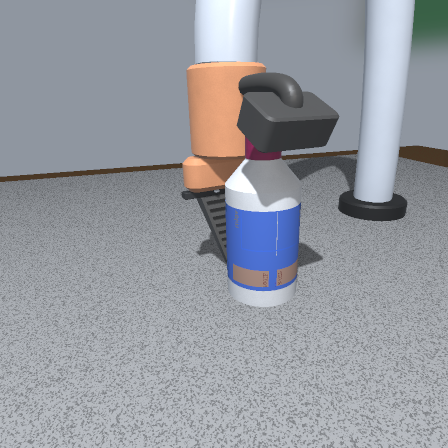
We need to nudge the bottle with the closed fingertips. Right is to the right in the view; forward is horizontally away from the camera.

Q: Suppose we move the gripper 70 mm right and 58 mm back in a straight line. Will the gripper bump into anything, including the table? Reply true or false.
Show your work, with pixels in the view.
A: Path of the gripper's tip: (230, 261) to (314, 292)
Height above the table: 5 mm to 5 mm
After 3 mm, the body of the gripper hits the bottle at (251, 144).
Answer: true
